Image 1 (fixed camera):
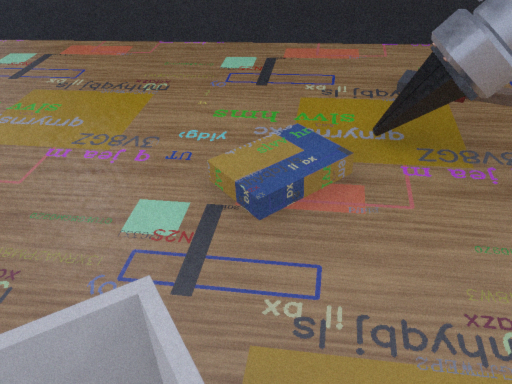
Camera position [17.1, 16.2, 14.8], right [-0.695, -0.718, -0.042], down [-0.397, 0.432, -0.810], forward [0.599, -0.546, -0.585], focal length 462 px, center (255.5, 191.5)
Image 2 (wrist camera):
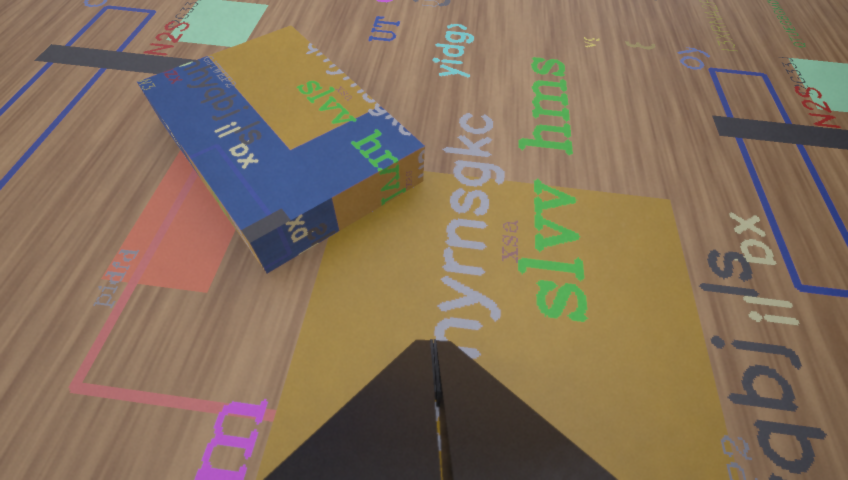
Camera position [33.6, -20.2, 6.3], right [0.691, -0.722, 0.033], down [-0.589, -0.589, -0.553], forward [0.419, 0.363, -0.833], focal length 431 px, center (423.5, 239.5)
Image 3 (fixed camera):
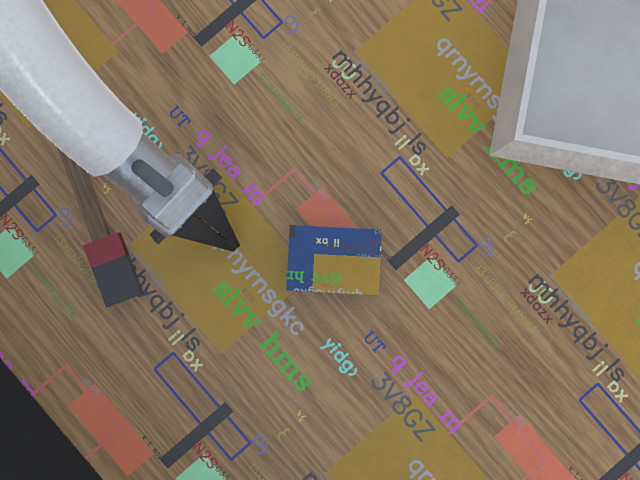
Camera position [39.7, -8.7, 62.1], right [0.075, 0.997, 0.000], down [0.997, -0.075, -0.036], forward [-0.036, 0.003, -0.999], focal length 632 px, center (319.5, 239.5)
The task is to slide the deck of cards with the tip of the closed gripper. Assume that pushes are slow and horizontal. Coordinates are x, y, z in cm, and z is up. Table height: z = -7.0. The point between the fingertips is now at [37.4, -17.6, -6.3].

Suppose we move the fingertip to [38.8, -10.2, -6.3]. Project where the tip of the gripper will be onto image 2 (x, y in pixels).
[316, 186]

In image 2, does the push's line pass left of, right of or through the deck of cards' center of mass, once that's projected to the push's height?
Through it

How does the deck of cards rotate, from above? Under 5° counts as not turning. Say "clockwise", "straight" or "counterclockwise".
straight
